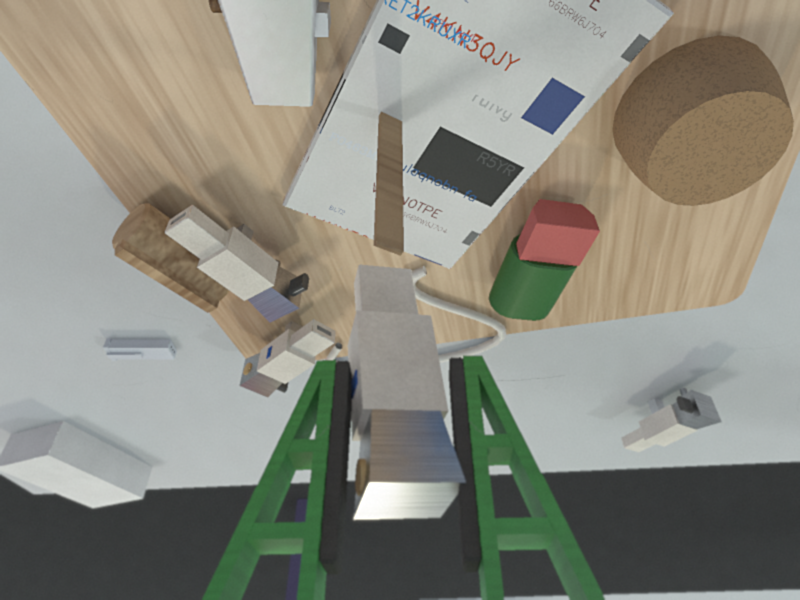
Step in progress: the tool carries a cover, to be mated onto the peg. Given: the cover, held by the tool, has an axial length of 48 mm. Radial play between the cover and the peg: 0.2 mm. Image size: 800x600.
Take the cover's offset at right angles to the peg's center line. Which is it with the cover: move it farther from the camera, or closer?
Move it closer to the camera, 1 mm.

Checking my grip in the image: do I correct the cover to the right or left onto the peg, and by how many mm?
Right, 1 mm

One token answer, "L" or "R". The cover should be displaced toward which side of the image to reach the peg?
R

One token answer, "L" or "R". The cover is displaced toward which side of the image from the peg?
L

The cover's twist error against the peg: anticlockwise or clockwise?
The twist error is anticlockwise.

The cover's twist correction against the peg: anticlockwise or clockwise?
The twist correction is clockwise.

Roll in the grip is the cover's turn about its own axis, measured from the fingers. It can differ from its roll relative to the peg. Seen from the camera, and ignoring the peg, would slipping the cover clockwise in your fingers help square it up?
No

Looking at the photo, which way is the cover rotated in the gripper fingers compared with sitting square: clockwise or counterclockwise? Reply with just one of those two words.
clockwise

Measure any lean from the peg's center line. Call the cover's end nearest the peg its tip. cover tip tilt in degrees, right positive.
-6

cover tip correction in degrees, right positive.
6

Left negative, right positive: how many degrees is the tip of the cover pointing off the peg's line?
-6°
